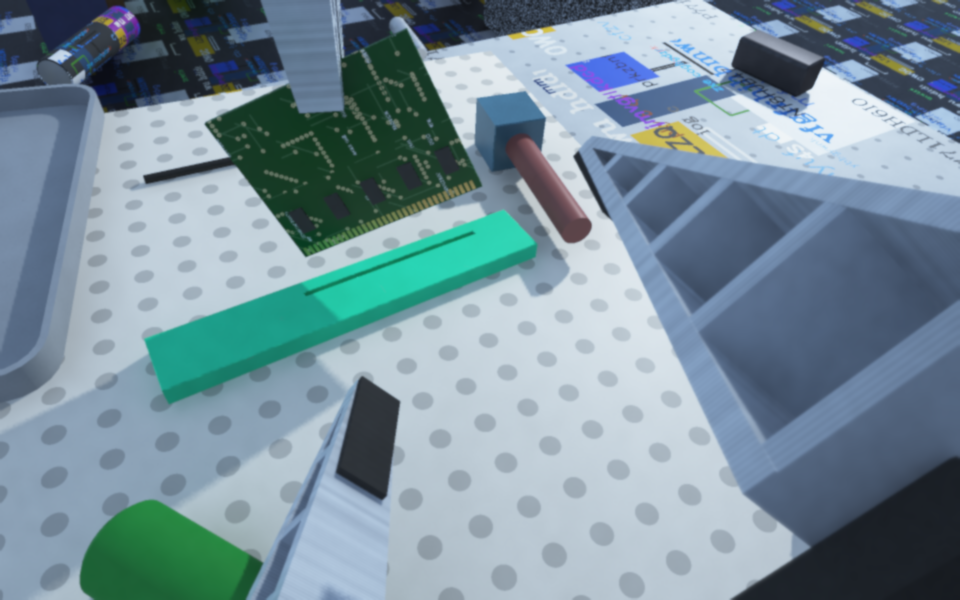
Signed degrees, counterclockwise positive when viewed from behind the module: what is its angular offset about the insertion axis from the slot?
-26
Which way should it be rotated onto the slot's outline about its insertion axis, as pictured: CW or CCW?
CCW
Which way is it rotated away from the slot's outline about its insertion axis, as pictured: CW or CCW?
CW
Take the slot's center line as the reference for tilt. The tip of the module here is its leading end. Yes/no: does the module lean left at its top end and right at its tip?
yes
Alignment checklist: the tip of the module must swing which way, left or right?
left
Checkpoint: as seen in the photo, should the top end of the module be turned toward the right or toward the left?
right
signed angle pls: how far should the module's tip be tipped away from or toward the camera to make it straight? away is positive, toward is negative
+8°
